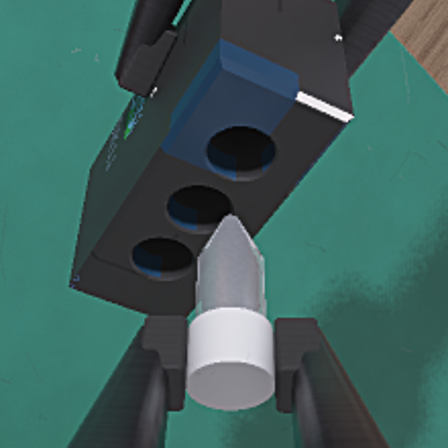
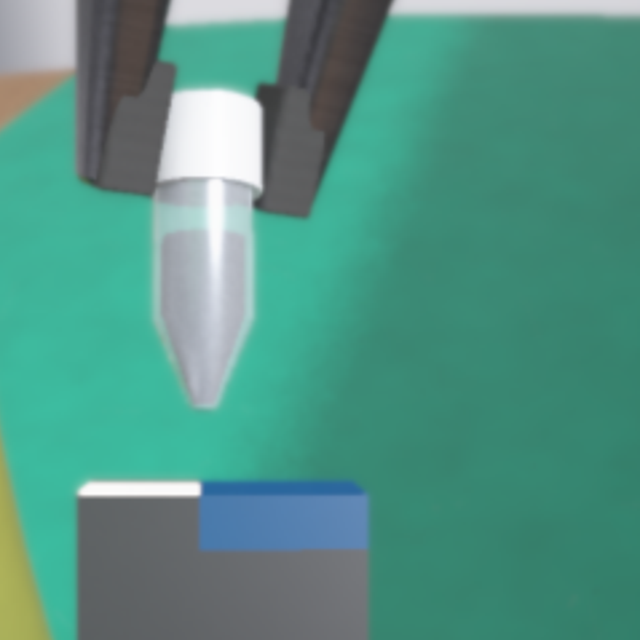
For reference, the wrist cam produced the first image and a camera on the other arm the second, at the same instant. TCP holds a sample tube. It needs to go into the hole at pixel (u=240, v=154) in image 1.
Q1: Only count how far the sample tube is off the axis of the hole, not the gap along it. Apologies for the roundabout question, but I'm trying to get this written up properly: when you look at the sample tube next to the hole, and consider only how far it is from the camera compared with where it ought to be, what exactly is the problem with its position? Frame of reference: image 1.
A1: It's too far from the camera
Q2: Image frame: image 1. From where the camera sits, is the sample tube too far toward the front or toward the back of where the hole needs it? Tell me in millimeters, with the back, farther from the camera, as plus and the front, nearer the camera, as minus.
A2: +9.2 mm
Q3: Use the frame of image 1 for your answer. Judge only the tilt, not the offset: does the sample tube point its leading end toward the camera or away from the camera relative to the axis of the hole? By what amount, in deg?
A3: away, 1°
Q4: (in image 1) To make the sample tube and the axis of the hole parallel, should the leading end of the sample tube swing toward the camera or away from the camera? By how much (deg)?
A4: toward, 1°
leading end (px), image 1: (230, 220)
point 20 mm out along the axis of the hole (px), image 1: (240, 224)
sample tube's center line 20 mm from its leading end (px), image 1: (230, 295)
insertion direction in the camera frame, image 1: [0.00, -0.64, 0.77]
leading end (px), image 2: (203, 409)
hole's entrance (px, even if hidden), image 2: (224, 485)
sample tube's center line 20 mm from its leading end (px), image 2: (203, 259)
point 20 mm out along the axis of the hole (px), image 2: (224, 324)
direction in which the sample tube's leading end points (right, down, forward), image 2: [0.00, 1.00, -0.04]
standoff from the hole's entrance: 10.2 mm
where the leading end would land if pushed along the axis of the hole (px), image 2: (203, 488)
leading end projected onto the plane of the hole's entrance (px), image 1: (231, 186)
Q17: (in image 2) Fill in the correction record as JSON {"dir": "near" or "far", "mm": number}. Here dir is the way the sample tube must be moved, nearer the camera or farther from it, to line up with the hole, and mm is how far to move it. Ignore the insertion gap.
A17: {"dir": "near", "mm": 9.1}
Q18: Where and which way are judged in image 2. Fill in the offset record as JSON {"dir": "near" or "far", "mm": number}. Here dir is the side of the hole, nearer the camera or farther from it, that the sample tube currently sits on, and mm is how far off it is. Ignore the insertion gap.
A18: {"dir": "far", "mm": 9.1}
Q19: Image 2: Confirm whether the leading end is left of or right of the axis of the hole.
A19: left
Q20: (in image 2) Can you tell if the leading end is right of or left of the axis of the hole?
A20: left
